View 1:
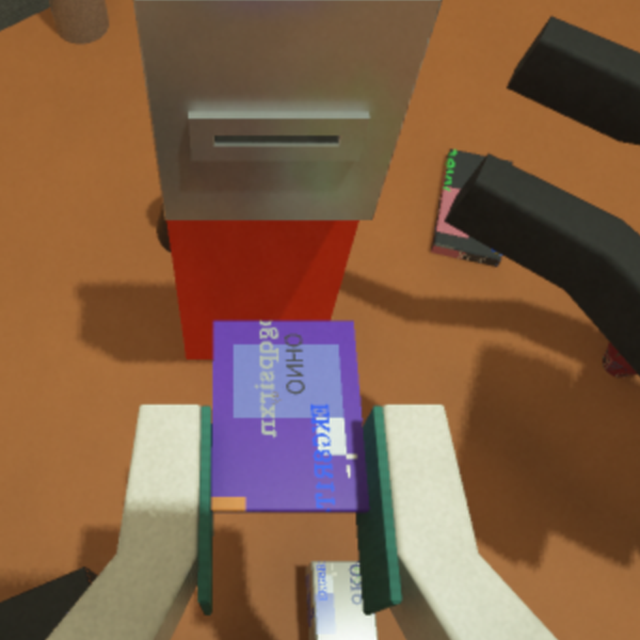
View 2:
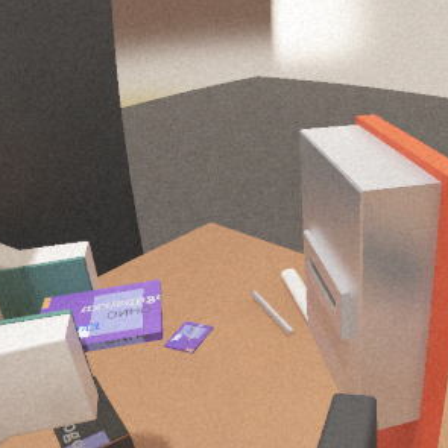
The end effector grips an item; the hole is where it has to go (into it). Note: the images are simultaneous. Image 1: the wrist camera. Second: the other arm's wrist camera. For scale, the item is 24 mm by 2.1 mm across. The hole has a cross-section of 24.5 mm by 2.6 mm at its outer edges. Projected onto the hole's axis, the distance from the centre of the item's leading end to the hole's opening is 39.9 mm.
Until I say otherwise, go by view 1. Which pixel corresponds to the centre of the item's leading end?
(283, 323)

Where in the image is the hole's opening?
(277, 140)

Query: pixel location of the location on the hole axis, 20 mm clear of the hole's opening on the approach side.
(280, 225)

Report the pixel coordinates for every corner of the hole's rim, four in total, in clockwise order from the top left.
(214, 136), (340, 136), (338, 144), (215, 144)

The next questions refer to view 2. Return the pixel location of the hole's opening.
(320, 280)

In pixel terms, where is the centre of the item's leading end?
(161, 307)

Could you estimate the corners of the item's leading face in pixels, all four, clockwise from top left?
(160, 279), (161, 286), (163, 339), (161, 331)

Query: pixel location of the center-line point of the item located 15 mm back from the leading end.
(102, 316)

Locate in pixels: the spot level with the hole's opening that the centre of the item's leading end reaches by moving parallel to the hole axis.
(320, 281)

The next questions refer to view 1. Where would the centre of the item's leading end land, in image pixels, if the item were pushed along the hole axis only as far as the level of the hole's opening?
(276, 140)

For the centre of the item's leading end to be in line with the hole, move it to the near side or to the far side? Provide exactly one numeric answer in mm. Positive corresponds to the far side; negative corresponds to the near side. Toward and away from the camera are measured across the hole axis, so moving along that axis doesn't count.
-0.1

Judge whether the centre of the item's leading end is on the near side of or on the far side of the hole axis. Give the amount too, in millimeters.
0.1 mm to the far side
